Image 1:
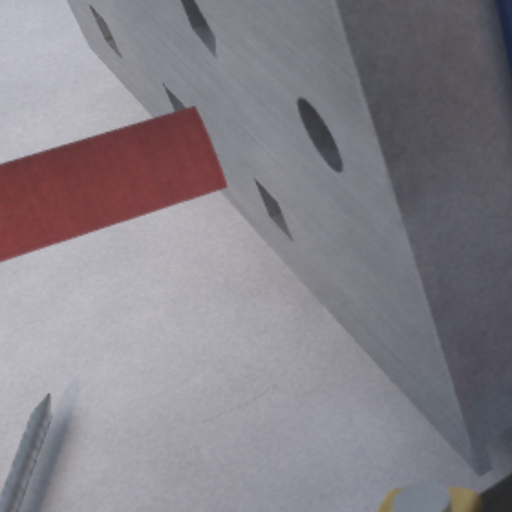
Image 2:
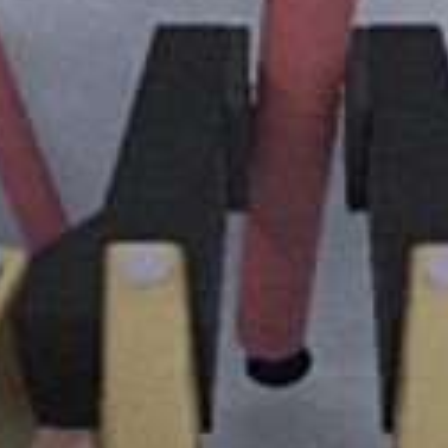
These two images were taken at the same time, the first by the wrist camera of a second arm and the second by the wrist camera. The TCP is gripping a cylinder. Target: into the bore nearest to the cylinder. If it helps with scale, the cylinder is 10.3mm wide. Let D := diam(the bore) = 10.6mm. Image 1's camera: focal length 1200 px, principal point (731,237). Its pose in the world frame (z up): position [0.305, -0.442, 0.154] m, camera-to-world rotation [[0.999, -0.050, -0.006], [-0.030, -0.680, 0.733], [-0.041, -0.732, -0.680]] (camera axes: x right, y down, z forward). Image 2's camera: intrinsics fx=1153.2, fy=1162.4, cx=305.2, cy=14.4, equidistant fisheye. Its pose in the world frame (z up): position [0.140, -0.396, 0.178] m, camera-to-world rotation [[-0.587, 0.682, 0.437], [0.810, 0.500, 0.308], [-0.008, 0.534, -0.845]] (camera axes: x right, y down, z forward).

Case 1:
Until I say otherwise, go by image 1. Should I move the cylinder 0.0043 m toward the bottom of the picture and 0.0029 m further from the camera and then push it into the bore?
Not yet. Swing the cylinder's back end 8° toward the bottom of the picture and 6° nearer to the camera, pivoting on its leading end. Then make that move, and slide it straight in.
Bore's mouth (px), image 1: (319,135)
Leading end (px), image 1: (210,147)
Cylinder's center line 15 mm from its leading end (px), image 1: (76,189)
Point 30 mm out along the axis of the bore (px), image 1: (83,249)
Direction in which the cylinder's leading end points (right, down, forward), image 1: [0.85, -0.35, 0.40]
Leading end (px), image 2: (269,331)
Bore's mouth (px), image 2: (278,361)
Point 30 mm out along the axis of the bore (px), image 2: (259,216)
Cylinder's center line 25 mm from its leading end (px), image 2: (284,206)
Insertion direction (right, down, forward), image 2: [0.07, 0.84, 0.53]
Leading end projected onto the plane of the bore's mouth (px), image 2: (277,387)
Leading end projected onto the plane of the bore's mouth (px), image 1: (308,102)

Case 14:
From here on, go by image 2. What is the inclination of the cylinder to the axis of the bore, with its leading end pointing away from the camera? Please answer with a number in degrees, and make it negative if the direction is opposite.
4

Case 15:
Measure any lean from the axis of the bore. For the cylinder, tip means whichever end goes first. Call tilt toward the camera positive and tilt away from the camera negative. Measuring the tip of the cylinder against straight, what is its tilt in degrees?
-4°
